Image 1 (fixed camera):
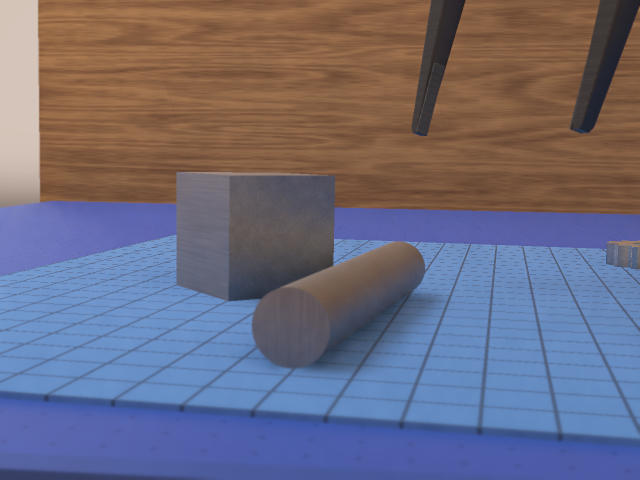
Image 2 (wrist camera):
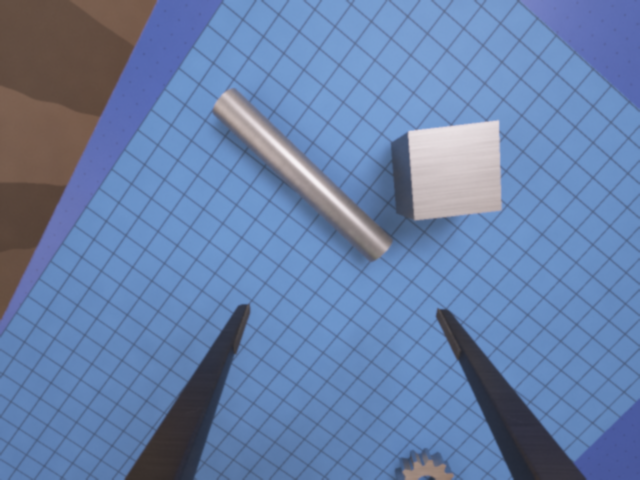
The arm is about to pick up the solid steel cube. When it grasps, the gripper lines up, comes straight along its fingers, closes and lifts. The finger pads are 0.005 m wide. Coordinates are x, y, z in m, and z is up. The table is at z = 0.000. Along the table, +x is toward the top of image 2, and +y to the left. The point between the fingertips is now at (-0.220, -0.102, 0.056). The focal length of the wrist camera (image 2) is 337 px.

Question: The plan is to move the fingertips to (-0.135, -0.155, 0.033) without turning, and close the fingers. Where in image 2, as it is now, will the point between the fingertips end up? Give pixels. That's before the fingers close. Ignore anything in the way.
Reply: (456, 120)

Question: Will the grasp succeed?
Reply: No
